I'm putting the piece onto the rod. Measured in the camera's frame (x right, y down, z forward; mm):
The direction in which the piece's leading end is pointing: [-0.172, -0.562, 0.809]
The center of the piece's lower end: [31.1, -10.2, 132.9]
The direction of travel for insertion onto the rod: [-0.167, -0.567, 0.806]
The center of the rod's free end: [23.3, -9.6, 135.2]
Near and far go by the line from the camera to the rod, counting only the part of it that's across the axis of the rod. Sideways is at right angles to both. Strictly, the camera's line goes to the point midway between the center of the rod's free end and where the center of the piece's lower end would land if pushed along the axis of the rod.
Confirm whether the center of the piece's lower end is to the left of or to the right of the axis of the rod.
right
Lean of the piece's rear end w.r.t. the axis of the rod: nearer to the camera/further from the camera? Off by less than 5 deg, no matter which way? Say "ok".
ok
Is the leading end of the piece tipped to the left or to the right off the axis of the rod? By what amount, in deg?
0 deg
